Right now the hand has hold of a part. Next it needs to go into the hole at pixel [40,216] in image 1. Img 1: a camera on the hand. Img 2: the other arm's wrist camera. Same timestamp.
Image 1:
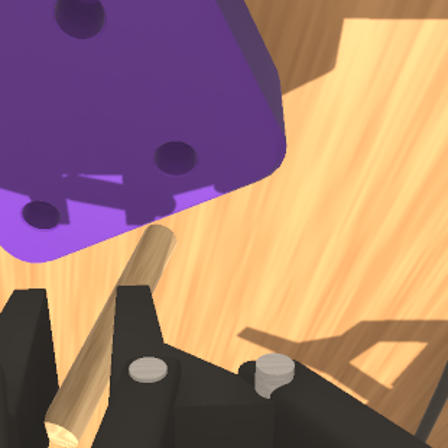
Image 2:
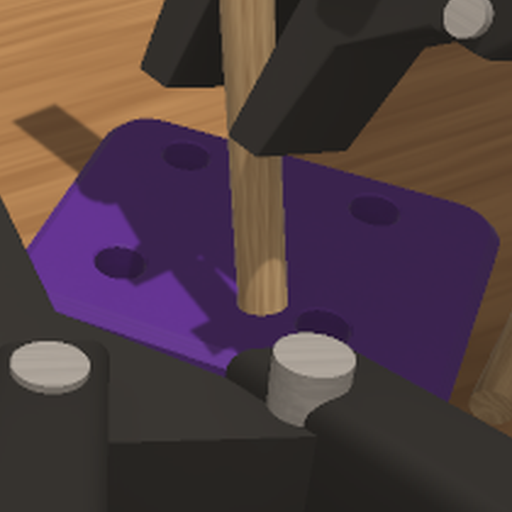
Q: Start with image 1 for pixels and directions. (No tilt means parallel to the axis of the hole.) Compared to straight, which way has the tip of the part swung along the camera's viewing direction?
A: Toward the camera
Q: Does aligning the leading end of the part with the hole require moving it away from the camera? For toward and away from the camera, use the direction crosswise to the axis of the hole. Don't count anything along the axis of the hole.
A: yes
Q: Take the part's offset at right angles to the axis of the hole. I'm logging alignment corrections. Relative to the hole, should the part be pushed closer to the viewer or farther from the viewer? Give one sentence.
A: It should be pushed farther from the viewer.
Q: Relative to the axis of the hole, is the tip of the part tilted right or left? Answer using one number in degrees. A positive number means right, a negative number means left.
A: 18
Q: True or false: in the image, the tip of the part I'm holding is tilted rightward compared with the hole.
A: True
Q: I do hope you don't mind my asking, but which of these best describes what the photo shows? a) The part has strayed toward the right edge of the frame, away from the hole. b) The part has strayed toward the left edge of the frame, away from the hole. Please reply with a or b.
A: a
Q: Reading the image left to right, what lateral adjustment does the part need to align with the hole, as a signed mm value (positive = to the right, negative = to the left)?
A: -22.8 mm
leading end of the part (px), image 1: [161, 237]
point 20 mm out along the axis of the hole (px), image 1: [24, 295]
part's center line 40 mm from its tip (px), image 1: [68, 416]
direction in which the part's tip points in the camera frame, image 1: [0.35, -0.75, 0.56]
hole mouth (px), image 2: [120, 261]
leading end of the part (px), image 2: [262, 303]
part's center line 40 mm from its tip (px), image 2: [247, 13]
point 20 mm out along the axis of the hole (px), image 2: [137, 150]
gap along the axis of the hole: 8.0 mm
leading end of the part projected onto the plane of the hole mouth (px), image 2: [252, 347]
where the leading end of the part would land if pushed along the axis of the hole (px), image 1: [162, 207]
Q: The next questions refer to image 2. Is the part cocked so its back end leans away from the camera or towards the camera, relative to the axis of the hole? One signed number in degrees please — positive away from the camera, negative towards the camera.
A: 12
